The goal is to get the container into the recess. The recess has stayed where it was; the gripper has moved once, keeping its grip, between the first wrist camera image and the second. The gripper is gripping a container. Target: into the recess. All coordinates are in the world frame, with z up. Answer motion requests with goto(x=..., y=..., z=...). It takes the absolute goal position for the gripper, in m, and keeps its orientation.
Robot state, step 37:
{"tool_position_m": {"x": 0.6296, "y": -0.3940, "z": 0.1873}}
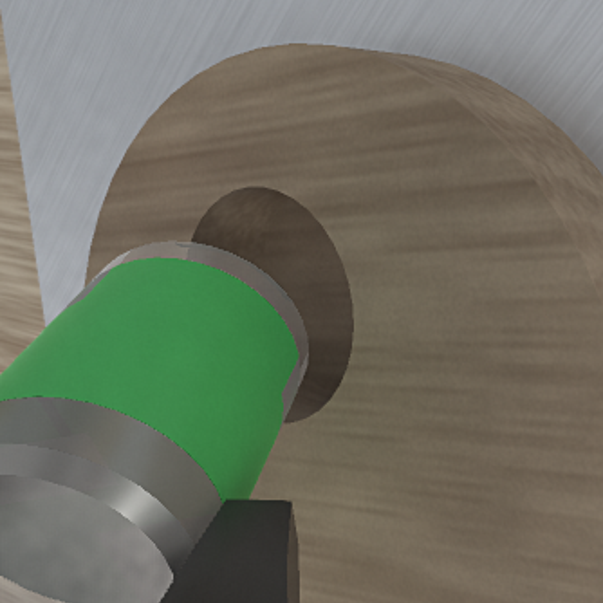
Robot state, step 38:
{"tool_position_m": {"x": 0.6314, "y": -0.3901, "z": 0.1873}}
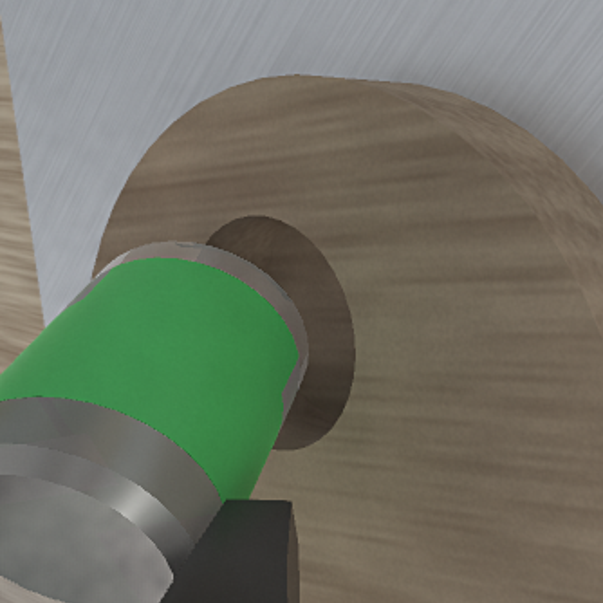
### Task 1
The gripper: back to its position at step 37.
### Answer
goto(x=0.6296, y=-0.3940, z=0.1873)

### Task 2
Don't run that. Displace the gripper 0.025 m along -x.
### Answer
goto(x=0.6064, y=-0.3901, z=0.1873)
